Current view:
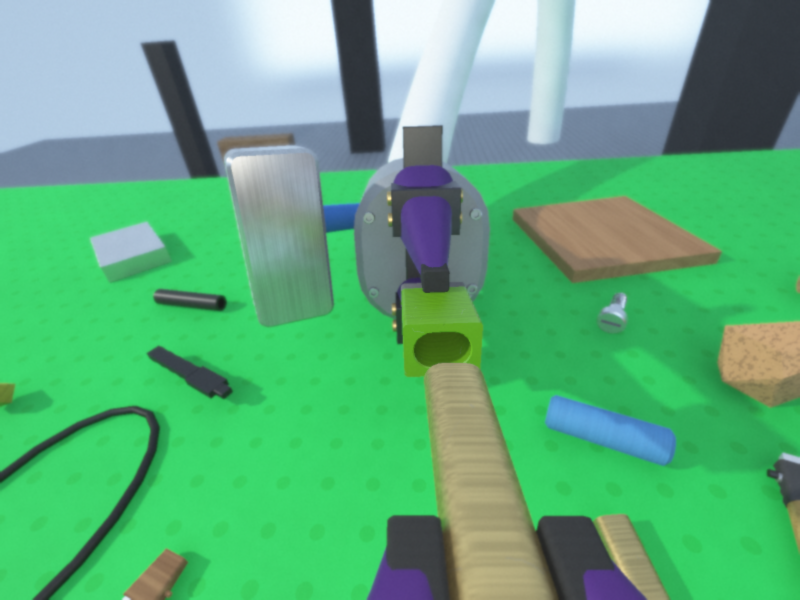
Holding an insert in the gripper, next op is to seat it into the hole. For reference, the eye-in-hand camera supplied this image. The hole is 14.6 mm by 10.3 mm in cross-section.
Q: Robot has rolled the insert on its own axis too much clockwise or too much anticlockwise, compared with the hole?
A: clockwise
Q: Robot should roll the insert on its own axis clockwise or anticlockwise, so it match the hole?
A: anticlockwise
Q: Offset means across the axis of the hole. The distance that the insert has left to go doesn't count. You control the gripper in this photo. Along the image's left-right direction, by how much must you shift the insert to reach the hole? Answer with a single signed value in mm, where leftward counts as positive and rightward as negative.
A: +1.0 mm
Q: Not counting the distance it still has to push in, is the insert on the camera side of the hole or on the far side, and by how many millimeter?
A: On the camera side, 2.1 mm.
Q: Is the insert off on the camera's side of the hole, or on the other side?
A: the camera's side
